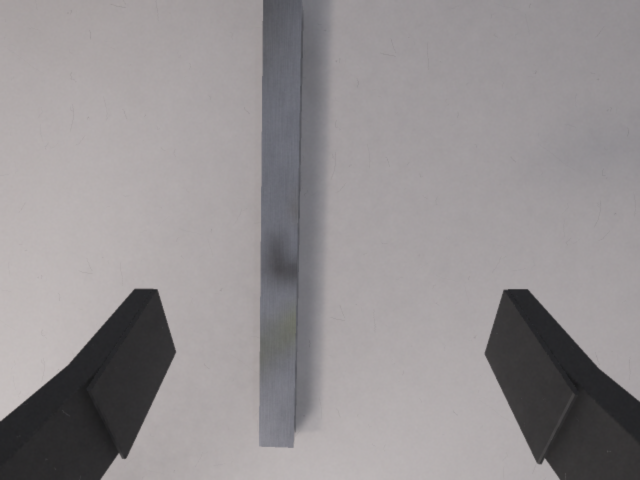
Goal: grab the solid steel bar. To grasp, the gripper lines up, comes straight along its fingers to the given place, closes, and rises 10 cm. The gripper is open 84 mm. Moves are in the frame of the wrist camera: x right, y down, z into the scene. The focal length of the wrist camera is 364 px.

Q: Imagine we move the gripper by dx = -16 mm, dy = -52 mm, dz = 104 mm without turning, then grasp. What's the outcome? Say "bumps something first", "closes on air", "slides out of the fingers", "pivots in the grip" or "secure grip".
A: secure grip
